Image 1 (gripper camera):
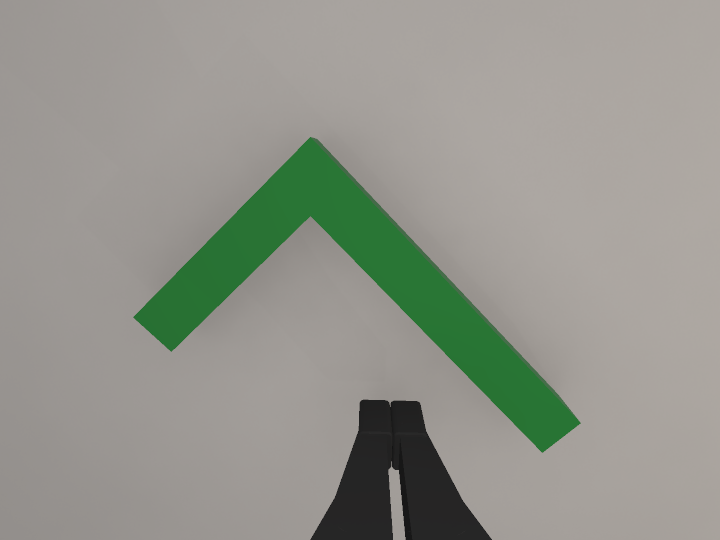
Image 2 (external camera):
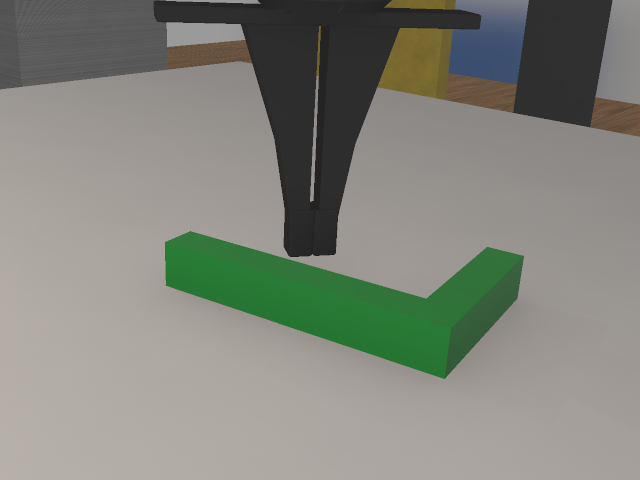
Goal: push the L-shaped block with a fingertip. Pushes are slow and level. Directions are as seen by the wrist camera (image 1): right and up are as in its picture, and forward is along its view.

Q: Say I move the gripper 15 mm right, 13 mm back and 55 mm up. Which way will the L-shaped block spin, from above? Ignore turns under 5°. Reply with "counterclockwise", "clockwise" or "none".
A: counterclockwise
